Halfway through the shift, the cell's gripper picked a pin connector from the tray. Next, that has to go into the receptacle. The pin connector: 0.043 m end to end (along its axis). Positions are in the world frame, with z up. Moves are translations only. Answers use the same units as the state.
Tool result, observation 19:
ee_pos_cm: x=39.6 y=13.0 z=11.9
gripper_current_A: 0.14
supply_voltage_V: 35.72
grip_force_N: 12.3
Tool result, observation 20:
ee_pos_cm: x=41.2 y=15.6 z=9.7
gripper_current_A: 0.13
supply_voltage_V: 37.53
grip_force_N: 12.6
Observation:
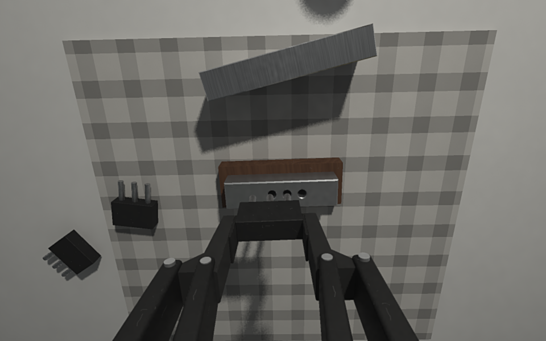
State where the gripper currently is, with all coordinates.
x=41.2 y=15.6 z=9.7

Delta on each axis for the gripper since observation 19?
x=1.6 y=2.6 z=-2.2
